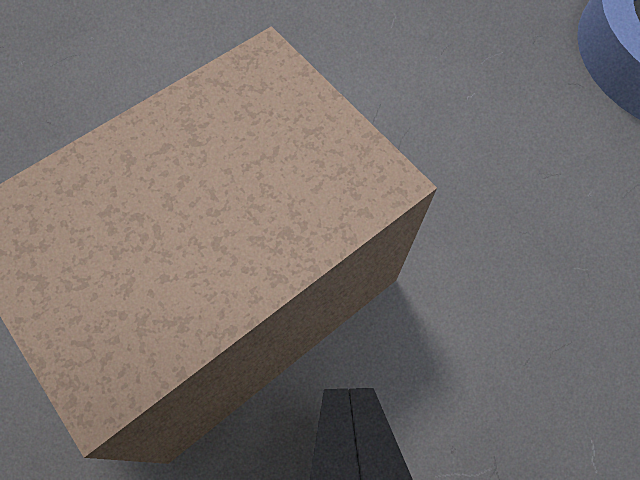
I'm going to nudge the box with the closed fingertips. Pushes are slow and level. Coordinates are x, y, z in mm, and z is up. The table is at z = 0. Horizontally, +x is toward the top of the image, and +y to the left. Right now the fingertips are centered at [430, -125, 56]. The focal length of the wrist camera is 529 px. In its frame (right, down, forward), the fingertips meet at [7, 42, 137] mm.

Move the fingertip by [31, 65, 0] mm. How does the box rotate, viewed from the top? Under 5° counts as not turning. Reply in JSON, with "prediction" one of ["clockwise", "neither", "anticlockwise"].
{"prediction": "clockwise"}
